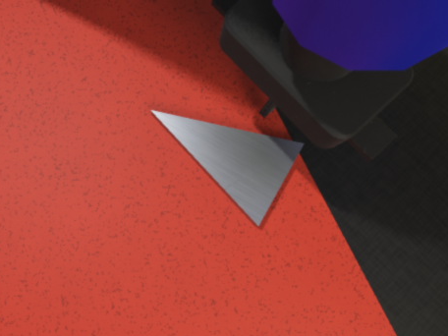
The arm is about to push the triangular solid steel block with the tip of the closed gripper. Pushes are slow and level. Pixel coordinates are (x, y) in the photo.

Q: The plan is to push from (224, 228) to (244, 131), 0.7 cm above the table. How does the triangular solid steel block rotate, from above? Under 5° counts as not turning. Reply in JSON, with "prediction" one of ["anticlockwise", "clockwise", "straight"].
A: {"prediction": "anticlockwise"}
